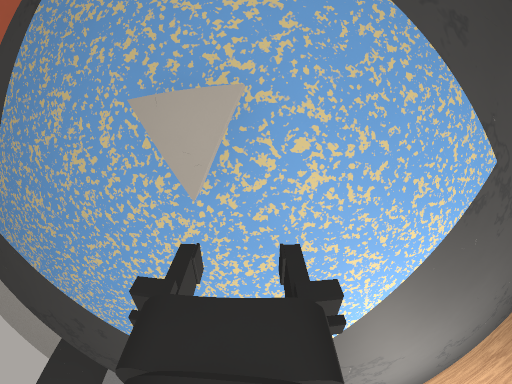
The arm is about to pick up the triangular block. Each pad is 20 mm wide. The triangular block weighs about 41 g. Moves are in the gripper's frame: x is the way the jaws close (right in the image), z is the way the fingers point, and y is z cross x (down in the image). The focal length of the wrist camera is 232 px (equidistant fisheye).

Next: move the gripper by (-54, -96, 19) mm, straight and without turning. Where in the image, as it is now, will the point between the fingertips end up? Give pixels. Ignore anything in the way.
(145, 95)

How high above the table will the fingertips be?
11 mm

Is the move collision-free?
No.

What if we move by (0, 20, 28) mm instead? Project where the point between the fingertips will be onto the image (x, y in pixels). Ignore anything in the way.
(243, 255)

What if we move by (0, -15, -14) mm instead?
(237, 251)

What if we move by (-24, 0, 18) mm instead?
(206, 239)

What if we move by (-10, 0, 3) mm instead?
(223, 254)

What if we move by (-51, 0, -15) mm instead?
(152, 268)

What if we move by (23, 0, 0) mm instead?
(279, 256)

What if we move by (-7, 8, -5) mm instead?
(229, 272)

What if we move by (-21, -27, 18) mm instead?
(207, 204)
